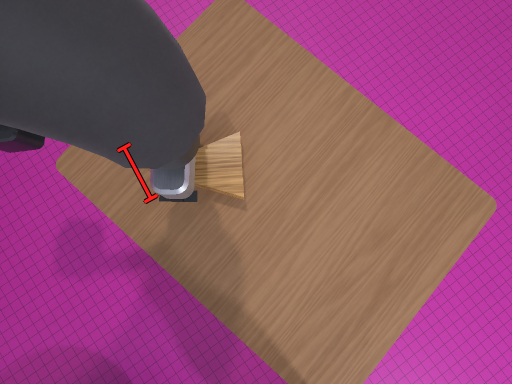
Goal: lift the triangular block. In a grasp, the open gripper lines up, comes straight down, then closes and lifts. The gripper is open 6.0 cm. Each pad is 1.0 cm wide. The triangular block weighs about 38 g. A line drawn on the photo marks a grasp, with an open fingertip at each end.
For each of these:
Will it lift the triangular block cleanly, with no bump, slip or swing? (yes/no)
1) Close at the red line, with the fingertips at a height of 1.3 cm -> no
